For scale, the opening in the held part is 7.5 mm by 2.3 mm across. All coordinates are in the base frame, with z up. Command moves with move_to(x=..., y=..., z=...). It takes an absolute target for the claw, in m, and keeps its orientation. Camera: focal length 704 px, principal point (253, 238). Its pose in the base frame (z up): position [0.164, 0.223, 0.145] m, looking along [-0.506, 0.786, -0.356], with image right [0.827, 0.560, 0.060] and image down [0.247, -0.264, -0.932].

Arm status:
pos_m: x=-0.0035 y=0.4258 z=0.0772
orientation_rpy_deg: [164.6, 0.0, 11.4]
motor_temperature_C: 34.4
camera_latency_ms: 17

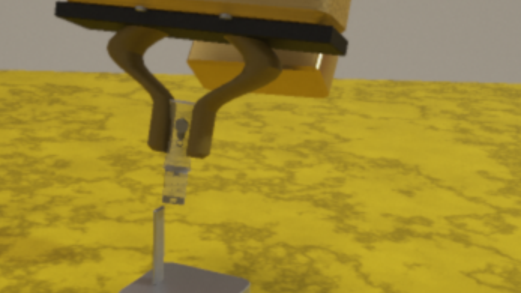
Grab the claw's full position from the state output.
x=-0.0035 y=0.4258 z=0.0772

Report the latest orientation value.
[164.6, 0.0, 11.4]

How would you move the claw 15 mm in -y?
move_to(x=-0.0035, y=0.4108, z=0.0772)
